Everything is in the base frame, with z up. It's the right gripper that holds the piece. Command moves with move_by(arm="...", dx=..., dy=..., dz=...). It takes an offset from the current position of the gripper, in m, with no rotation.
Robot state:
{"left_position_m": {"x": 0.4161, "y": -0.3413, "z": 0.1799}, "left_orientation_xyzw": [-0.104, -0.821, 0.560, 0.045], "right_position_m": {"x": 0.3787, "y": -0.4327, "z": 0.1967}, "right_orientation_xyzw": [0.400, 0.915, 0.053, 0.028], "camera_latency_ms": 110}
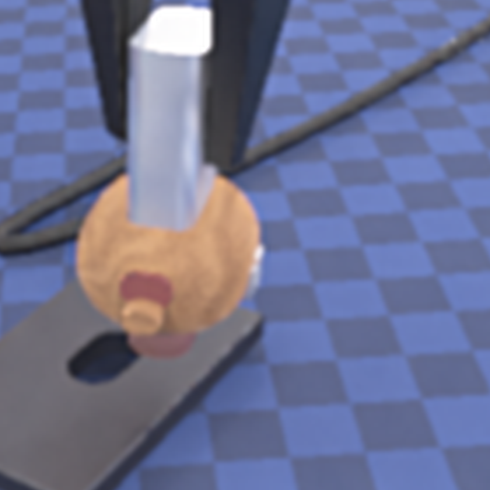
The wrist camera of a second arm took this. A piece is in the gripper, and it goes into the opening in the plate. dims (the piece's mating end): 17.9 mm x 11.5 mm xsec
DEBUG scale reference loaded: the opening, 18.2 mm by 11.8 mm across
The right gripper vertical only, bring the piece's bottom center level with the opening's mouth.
move_by(arm="right", dx=0.0000, dy=0.0000, dz=-0.0110)
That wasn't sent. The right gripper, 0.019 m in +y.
move_by(arm="right", dx=0.0000, dy=0.0190, dz=0.0000)
